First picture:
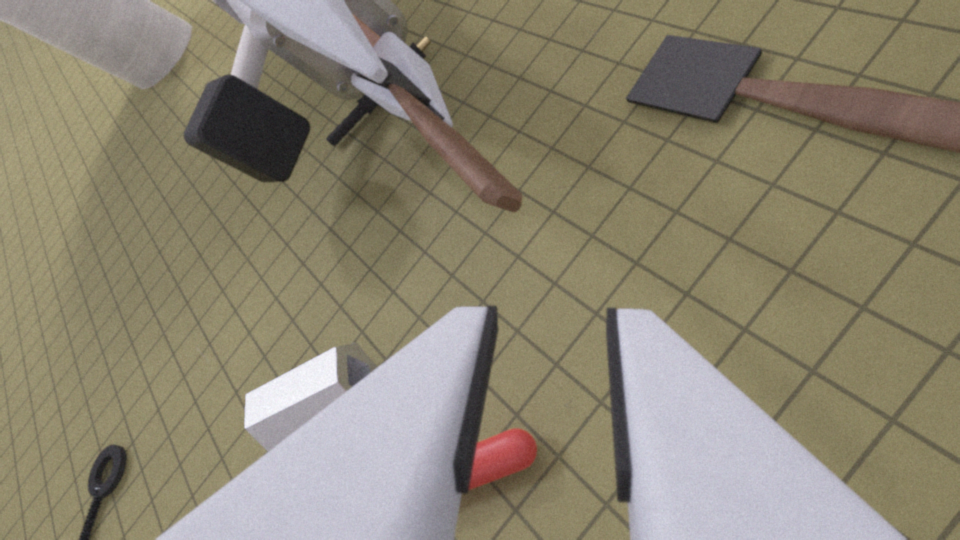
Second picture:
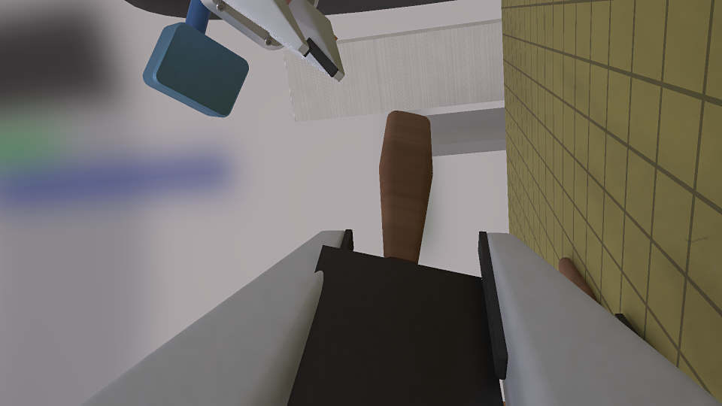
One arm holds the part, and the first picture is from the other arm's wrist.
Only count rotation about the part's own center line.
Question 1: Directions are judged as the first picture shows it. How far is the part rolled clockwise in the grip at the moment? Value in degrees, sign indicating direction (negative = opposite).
-14
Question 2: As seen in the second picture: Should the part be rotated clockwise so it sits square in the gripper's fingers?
No
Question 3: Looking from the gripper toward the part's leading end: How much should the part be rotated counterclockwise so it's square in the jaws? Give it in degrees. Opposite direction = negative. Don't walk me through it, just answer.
14
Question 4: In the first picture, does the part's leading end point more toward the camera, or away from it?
Toward
